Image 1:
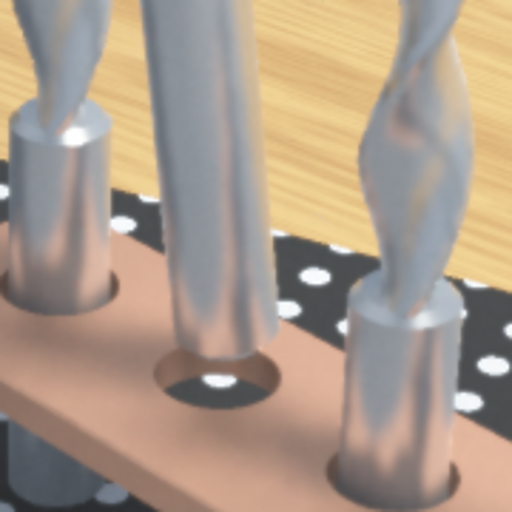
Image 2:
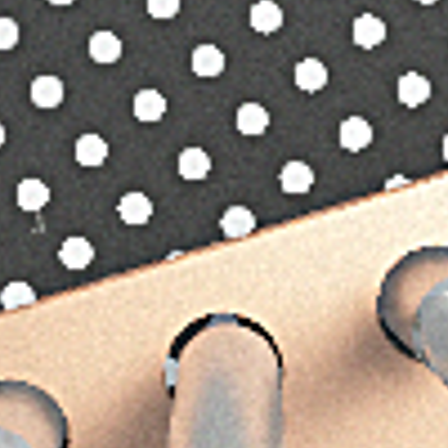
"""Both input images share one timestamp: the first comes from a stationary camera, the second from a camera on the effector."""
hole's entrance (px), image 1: (217, 375)
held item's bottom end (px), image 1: (227, 337)
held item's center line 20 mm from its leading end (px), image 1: (214, 194)
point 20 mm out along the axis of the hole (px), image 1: (223, 232)
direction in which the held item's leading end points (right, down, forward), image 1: [0.07, 0.87, 0.48]
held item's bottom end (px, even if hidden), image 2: (228, 372)
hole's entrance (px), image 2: (223, 372)
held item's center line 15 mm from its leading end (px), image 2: (227, 407)
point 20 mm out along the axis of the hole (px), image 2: (227, 400)
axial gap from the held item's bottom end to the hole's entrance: 5 mm
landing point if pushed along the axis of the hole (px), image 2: (227, 365)
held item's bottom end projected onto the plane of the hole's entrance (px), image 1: (225, 375)
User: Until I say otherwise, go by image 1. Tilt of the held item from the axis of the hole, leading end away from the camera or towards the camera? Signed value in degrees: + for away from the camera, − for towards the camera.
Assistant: 1.5
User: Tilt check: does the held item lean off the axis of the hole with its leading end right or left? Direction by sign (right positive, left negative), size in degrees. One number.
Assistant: 6.4
